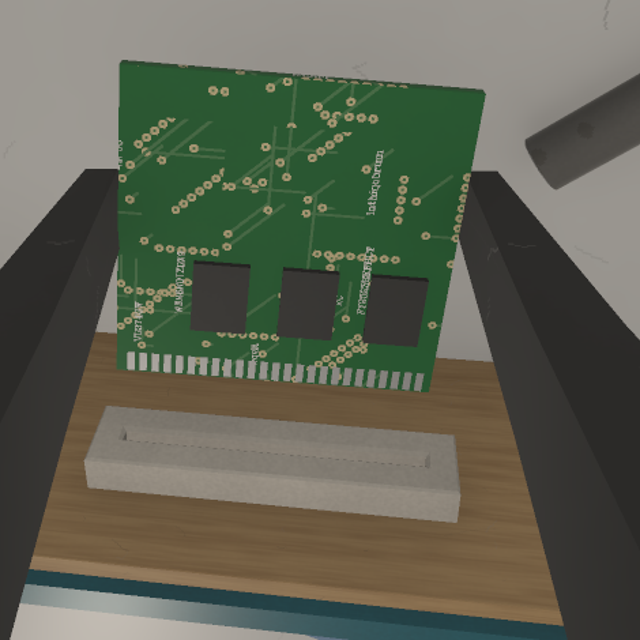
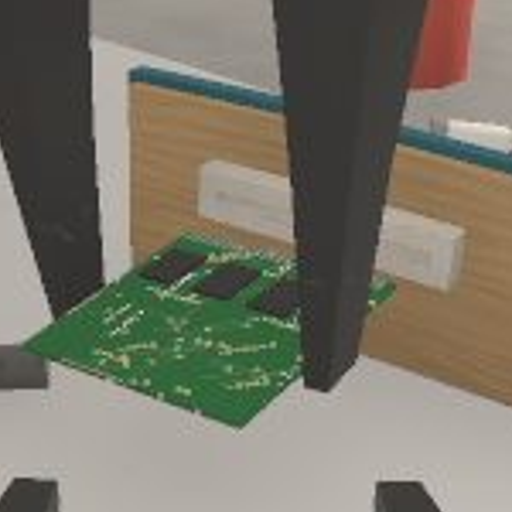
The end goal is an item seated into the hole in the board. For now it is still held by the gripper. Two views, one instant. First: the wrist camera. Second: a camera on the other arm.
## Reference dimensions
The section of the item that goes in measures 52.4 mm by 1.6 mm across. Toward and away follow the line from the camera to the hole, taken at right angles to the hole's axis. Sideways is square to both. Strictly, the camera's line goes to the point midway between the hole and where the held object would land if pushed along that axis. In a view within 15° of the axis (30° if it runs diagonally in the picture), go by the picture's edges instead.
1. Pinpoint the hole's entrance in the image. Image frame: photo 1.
(272,446)

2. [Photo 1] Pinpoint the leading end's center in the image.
(273,378)

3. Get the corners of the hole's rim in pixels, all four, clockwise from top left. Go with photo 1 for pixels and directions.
(126,428), (424,454), (425,464), (123,437)

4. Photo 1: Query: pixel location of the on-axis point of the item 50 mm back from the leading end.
(300,103)

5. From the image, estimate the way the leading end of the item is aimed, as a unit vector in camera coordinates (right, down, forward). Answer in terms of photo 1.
[-0.08, 0.92, 0.38]

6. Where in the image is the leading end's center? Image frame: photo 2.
(287,257)

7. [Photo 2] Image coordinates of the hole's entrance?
(317,227)

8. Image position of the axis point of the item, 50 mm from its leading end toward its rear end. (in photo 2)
(136,372)

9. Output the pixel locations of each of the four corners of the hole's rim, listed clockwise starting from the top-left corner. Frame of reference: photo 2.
(217,194), (427,255), (426,264), (217,202)

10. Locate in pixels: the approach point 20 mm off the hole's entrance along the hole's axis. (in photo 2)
(273,261)

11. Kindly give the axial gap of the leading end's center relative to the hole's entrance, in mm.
13.6 mm

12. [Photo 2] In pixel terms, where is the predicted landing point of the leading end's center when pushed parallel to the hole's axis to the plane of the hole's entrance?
(317,234)

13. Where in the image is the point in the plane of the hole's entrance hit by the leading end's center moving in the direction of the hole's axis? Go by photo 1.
(273,437)

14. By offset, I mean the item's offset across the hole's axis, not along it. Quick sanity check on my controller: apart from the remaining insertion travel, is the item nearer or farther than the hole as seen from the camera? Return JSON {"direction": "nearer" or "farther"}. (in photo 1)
{"direction": "farther"}

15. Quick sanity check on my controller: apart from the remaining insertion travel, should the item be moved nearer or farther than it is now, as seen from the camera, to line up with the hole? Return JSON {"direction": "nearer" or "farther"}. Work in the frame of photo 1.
{"direction": "nearer"}

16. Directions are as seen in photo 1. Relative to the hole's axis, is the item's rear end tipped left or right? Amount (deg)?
right, 5°

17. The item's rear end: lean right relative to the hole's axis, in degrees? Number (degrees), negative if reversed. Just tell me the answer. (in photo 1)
5

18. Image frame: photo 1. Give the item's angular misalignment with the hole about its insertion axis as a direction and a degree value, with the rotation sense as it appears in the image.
anticlockwise 6 deg

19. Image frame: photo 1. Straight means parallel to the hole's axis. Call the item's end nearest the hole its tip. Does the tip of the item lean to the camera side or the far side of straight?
It leans to the camera side, by 3°.

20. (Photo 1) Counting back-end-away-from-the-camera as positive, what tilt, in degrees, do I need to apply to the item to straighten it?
-3 degrees

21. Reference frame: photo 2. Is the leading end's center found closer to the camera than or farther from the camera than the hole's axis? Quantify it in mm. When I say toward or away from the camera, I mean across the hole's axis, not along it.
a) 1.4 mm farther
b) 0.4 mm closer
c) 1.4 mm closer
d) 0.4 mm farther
a

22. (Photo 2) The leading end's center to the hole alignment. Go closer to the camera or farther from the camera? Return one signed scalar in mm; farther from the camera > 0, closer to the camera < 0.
-1.4
